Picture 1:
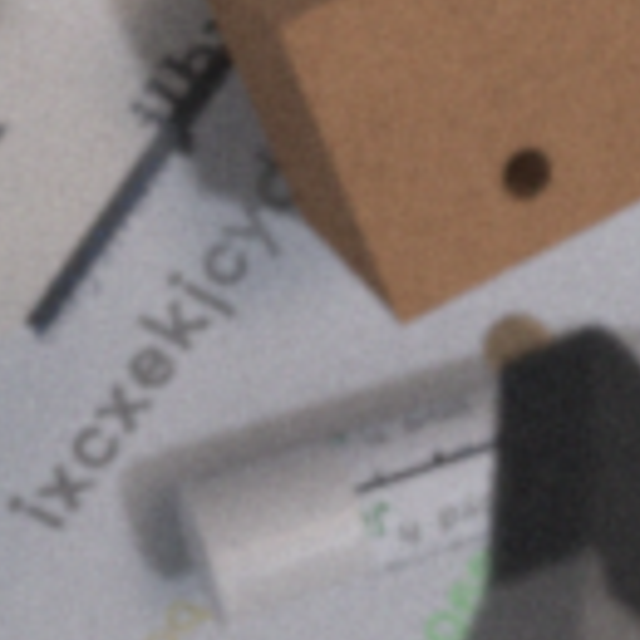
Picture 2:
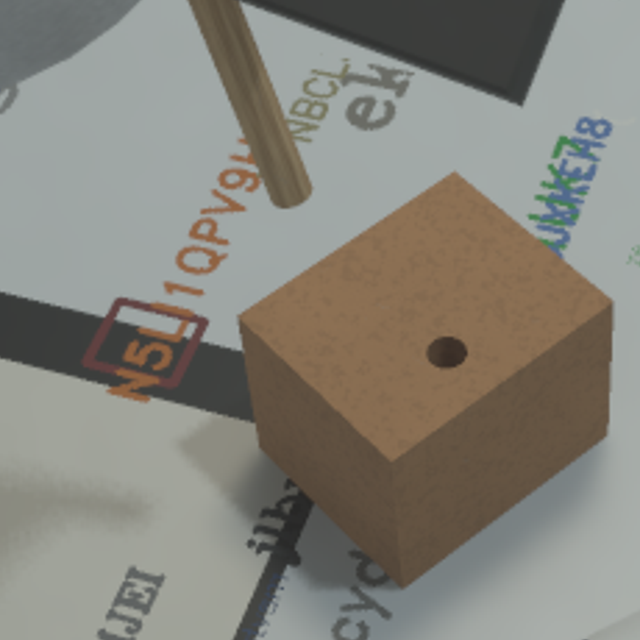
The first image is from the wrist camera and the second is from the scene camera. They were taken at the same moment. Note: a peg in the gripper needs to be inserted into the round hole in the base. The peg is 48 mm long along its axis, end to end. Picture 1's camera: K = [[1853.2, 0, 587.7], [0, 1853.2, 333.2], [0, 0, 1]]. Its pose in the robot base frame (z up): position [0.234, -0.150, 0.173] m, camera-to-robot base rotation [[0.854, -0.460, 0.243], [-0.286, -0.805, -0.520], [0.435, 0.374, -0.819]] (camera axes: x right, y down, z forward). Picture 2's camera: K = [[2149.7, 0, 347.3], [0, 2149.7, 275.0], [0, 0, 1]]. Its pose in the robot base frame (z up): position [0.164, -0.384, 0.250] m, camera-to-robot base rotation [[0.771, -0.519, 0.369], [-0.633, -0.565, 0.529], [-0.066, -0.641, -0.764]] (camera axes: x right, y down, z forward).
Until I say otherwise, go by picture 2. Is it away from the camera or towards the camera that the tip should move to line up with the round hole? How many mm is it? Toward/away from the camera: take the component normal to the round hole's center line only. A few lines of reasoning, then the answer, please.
Picture 2: tip at [291, 193], round hole at [446, 352]
Picture 1: tip at [515, 345], round hole at [526, 174]
Let g be the gap along the axis, d the offset away from picture 2's camera, and s the offset to the right in picture 2
s ≈ -19.0 mm
In picture 2 it looks 21.3 mm out along the axis: 0.61 g + 0.79 d + 0.04 s = 21.3
In picture 1 it looks 7.6 mm out along the axis: 0.51 g - 0.35 d + 0.79 s = 7.6
Solving: g = 41.5 mm, d = -4.1 mm
Final answer: 4.1 mm away
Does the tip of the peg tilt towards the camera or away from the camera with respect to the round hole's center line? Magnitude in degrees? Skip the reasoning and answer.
7° towards
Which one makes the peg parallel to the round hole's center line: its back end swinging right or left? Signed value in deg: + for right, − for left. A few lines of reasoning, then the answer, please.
Tip at [291, 193]
30 mm back along its center line: [217, 10]
If it were straight, that would be at [269, 21]
The difference has a component of 52.2 px left
At about 8.47 px/mm, that's 52.2 / 8.47 = 6.2 mm
Its back end leans asin(6.2 / 30) = 12° that way, so its tip points right
Final answer: 12
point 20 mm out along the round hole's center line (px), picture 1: [612, 238]
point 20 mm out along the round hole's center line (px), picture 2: [442, 262]
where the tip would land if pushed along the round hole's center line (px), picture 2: [316, 388]
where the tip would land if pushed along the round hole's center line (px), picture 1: [348, 188]
